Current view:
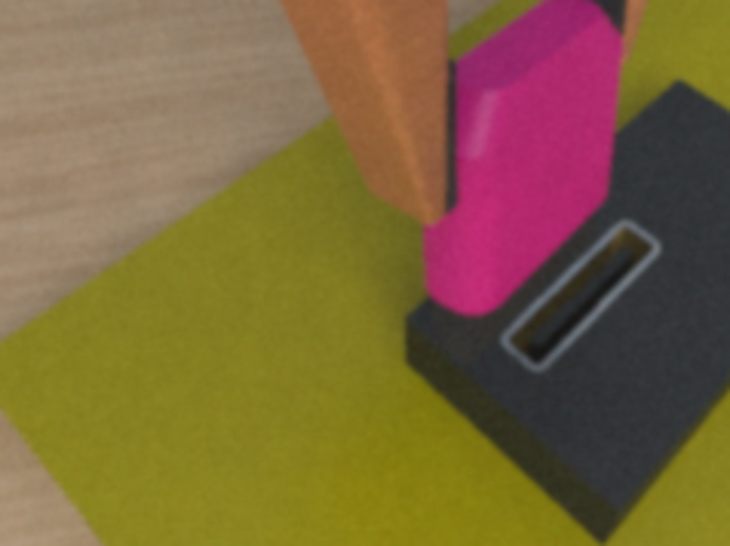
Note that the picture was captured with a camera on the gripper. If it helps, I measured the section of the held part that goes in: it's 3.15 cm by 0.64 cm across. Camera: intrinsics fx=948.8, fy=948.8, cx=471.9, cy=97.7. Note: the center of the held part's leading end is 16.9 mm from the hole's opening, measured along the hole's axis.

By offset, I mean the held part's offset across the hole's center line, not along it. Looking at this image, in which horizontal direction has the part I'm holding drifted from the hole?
To the left.
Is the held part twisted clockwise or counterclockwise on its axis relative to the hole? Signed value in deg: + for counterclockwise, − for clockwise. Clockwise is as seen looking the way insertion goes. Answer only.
5
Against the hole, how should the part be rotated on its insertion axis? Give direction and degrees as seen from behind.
Clockwise 5°
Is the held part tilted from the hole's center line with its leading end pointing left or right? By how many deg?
right, 6 degrees
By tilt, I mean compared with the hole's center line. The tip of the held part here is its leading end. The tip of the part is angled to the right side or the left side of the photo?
It is angled to the right side.
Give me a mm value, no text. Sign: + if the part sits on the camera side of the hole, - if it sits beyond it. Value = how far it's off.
12.6
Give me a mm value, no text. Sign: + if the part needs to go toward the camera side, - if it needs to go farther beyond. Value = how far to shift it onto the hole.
-12.6
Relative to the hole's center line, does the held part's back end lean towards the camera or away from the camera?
away
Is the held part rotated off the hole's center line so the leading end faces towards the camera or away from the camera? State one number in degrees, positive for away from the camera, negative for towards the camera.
-10
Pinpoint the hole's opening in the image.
(584,291)
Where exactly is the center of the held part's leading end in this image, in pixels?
(519,286)
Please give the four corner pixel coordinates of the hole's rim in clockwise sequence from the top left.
(504,340), (625,223), (657,247), (537,368)
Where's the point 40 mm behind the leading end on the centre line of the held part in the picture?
(528,56)
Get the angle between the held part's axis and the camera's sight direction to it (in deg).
43 degrees
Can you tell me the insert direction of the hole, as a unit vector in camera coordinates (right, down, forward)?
[-0.05, 0.68, 0.73]
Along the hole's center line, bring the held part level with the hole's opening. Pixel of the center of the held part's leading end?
(509,343)
